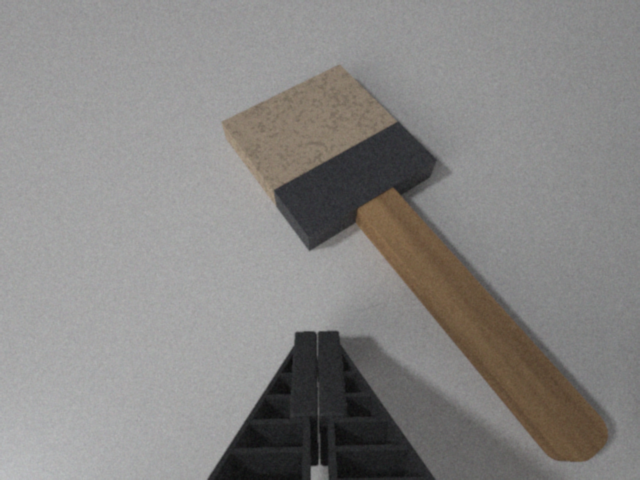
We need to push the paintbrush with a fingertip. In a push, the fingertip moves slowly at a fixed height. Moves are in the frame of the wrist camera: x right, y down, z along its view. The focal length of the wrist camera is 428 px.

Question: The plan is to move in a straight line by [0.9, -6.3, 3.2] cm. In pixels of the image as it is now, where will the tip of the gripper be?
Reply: [338, 183]

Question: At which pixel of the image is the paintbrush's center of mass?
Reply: [368, 198]

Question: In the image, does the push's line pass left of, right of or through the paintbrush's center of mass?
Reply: Left of it

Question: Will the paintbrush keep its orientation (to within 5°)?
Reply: No
